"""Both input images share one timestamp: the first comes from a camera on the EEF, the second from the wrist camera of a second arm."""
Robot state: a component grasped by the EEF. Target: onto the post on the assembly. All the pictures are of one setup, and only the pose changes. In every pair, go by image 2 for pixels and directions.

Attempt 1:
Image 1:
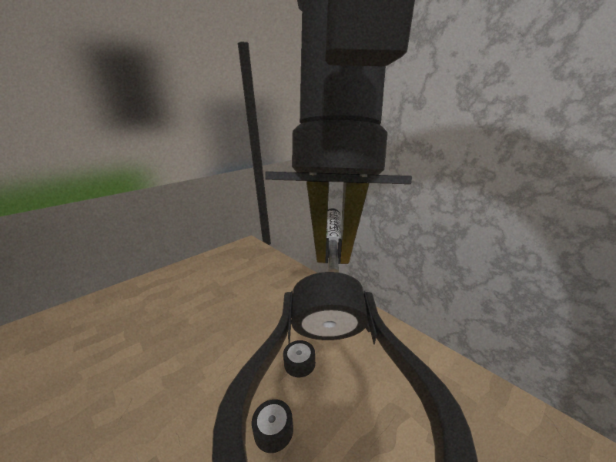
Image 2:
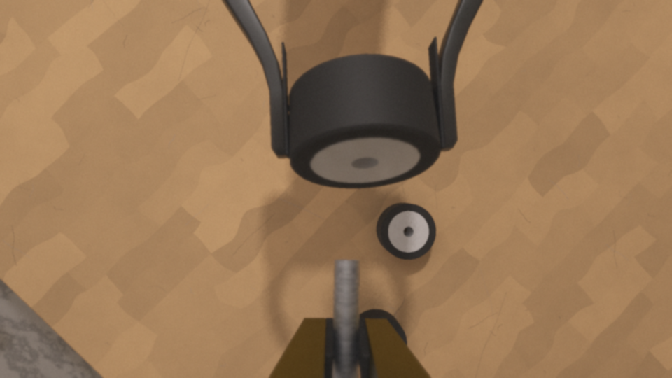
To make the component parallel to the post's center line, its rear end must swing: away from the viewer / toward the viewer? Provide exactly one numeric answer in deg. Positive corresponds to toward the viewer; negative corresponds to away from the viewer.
13
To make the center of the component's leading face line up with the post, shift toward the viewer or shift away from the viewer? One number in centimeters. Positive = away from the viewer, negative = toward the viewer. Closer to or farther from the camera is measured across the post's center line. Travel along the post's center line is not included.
0.8

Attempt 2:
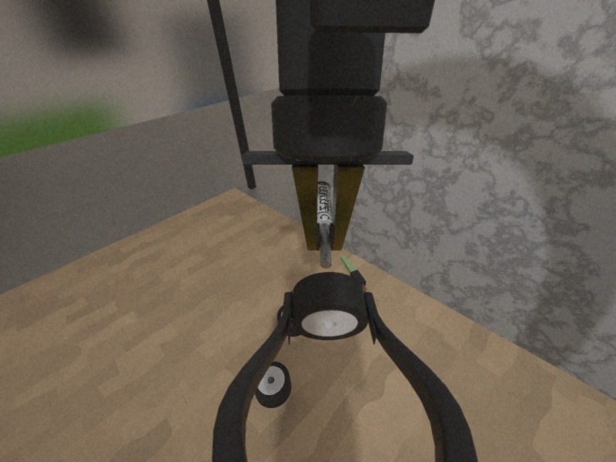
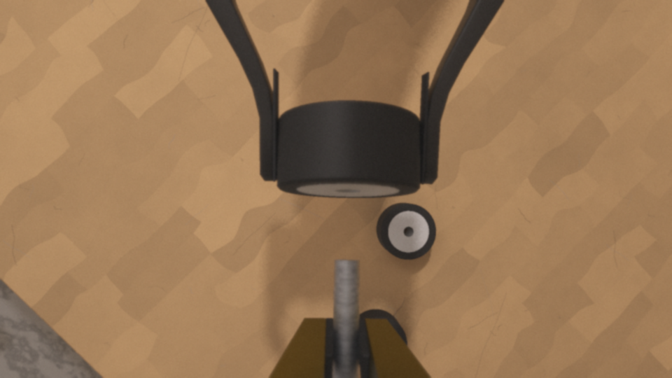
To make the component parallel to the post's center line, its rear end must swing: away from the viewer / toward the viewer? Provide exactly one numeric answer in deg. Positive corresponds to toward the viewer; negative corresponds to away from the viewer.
0
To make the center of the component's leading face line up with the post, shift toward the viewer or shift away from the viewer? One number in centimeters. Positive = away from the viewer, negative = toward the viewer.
0.0
